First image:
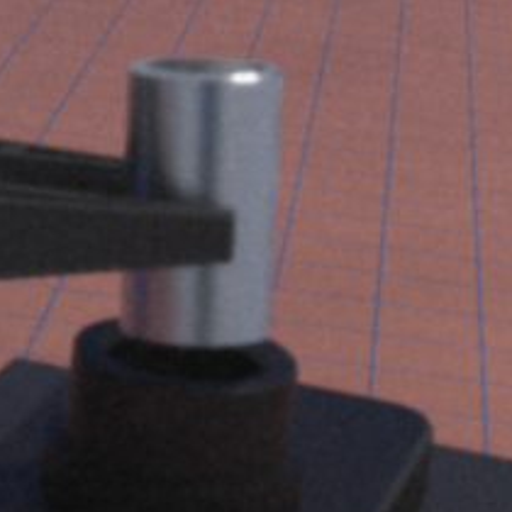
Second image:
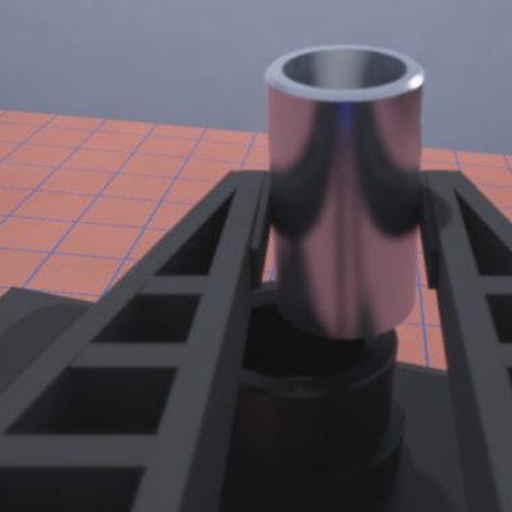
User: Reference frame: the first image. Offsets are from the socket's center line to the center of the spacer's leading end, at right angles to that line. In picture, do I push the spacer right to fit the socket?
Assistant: No

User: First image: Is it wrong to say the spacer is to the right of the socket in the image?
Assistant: No

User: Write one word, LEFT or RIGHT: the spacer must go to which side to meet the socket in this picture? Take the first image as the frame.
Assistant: LEFT

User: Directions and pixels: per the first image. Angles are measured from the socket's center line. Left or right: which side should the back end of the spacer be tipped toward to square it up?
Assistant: Right

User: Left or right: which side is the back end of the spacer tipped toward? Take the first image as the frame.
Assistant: Left

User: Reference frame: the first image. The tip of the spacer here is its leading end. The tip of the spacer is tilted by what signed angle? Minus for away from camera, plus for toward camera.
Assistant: +5°

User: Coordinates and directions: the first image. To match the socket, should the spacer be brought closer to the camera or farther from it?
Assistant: Farther

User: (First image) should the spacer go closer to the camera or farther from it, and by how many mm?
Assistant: farther from the camera, 6 mm

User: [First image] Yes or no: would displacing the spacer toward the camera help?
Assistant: No
